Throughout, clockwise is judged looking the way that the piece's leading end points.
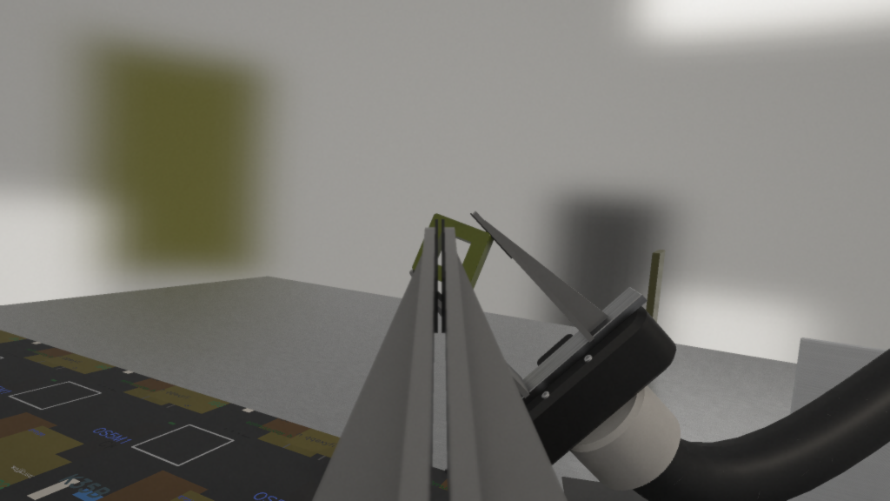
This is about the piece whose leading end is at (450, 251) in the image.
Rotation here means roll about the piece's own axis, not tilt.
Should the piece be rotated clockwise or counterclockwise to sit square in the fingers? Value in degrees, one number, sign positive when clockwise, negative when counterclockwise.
-26
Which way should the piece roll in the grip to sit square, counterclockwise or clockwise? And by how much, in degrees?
26° counterclockwise
